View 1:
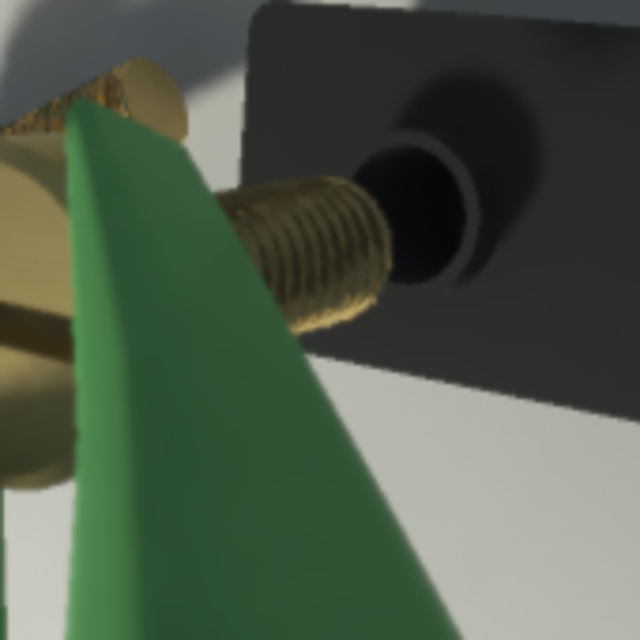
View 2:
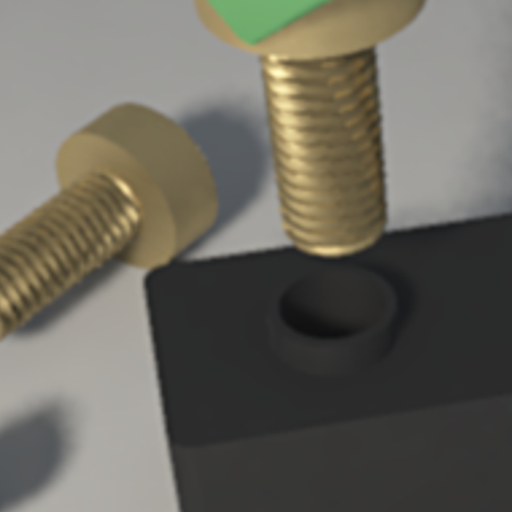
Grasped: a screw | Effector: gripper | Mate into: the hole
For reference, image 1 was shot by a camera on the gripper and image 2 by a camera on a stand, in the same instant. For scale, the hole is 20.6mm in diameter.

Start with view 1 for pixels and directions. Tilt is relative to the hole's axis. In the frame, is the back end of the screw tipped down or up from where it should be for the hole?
down

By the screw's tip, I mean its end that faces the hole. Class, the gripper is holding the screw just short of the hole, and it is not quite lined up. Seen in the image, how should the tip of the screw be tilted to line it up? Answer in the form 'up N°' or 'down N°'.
down 2°

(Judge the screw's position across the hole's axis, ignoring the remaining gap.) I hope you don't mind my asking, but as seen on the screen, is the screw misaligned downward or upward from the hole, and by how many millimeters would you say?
Downward, 3.3 mm

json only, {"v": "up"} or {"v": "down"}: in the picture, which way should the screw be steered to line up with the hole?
{"v": "up"}

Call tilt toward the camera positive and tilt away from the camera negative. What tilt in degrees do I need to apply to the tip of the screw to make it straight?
-2°

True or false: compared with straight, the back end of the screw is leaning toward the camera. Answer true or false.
false

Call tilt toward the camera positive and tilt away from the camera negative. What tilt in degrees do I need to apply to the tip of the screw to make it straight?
-2°
